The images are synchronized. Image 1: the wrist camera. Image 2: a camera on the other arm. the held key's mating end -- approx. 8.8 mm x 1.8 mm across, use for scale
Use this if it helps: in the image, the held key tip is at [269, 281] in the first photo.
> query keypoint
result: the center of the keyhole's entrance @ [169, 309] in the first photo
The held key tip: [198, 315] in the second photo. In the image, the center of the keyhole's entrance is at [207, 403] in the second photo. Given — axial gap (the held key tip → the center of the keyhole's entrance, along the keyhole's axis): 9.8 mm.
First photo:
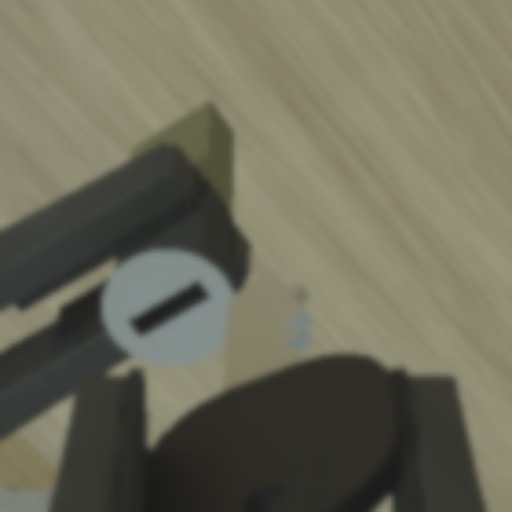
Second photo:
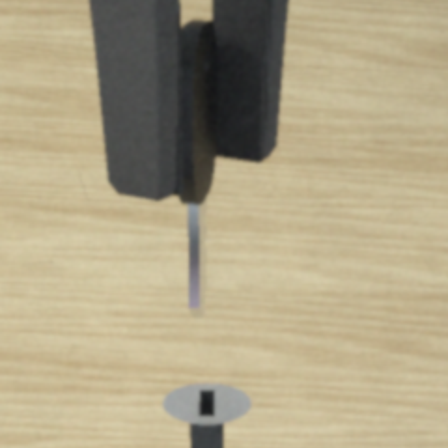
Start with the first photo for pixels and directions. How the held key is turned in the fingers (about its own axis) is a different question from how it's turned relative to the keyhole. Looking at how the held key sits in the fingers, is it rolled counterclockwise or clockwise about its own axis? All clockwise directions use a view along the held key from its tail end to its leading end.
Counterclockwise

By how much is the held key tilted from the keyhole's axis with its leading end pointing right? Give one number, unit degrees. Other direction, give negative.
0

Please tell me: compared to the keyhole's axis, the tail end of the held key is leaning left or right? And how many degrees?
0 degrees

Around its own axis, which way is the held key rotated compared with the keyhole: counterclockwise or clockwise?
Clockwise

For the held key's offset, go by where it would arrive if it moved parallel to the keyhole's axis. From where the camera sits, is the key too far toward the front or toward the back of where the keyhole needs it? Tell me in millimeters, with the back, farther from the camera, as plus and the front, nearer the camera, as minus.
-9.5 mm

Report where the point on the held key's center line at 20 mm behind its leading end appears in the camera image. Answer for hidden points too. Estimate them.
[269, 385]

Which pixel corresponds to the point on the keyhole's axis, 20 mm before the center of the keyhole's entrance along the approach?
[161, 407]

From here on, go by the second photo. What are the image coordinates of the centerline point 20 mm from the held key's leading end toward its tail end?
[197, 197]

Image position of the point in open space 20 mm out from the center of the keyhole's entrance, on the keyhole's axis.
[207, 287]

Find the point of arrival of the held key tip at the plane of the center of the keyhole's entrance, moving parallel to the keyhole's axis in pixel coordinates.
[198, 366]

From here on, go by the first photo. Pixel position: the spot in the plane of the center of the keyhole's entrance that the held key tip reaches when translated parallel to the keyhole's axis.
[268, 237]

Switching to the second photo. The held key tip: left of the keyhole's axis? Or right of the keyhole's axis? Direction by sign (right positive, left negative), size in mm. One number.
-1.4

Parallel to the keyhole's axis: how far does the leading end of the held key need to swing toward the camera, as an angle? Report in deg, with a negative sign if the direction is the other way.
0

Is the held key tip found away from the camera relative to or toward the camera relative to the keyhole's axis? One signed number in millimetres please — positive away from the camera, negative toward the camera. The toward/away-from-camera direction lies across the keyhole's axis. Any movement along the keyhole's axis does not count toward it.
14.2

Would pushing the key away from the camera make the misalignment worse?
Yes
